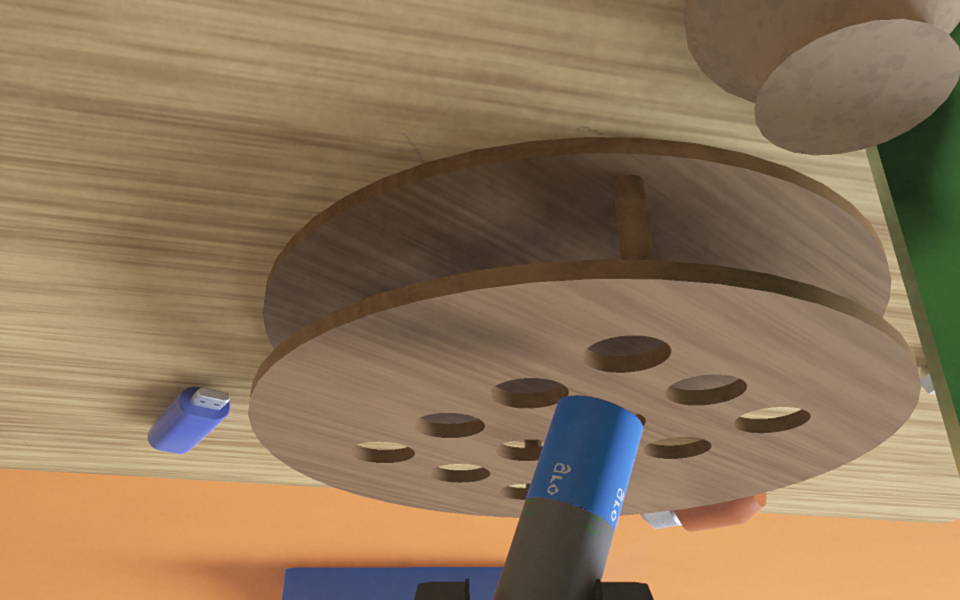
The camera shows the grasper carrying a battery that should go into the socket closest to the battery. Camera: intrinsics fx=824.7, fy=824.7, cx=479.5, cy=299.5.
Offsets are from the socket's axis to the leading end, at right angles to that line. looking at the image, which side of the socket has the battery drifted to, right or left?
left
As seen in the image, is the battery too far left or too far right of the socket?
Too far left
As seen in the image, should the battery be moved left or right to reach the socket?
Right
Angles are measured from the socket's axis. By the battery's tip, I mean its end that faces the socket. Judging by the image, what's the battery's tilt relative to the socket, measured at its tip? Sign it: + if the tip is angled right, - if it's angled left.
19°
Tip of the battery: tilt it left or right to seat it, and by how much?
Left by 19°
